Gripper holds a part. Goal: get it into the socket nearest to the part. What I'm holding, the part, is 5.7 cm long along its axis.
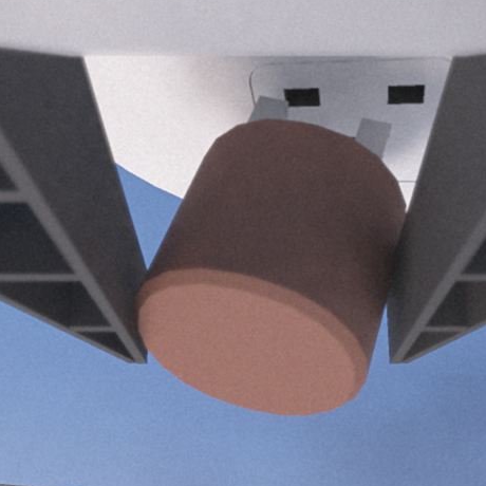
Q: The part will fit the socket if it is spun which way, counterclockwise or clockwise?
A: counterclockwise
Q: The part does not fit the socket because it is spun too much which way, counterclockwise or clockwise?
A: clockwise
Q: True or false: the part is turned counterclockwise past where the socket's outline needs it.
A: False
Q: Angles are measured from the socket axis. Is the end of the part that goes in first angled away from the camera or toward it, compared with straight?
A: away
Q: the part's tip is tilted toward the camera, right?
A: no
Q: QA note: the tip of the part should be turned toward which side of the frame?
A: Left
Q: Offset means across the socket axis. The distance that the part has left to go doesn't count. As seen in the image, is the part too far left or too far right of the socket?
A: Too far left
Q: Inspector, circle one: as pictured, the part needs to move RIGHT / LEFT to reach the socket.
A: Right
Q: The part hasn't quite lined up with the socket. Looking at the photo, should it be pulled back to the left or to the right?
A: It should be pulled back to the right.
